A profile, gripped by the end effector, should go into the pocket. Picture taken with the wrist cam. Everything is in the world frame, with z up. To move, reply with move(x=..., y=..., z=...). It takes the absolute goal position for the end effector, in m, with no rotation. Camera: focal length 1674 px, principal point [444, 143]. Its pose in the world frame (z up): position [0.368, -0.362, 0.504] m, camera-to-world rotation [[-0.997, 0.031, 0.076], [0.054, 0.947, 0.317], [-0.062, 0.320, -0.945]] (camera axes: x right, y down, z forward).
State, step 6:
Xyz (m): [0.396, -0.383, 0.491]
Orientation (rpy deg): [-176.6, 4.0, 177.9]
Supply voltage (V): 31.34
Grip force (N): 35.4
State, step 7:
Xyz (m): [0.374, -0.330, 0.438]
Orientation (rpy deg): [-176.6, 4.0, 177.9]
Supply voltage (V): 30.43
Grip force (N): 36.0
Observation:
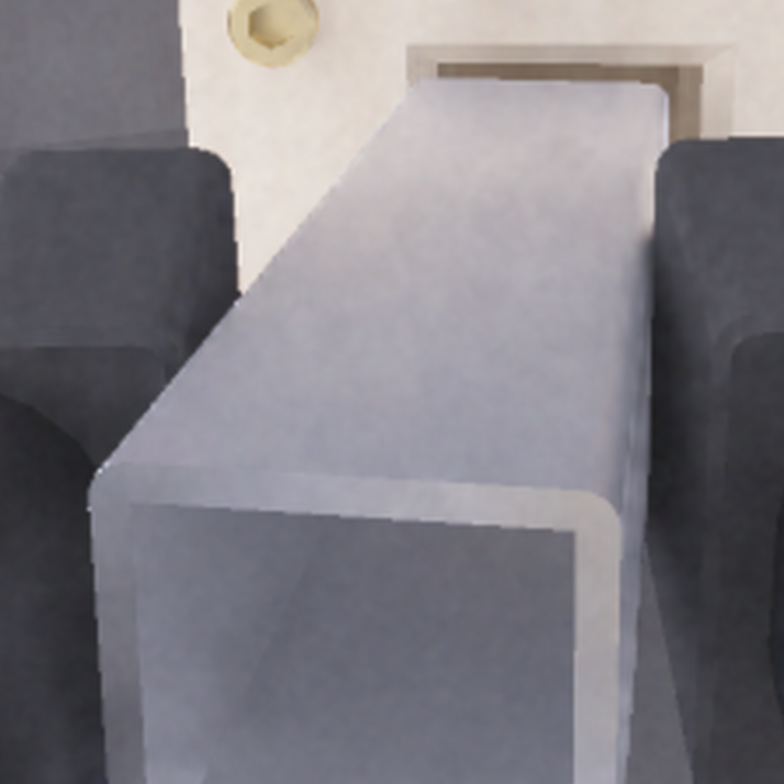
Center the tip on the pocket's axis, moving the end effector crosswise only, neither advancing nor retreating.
move(x=0.372, y=-0.330, z=0.438)
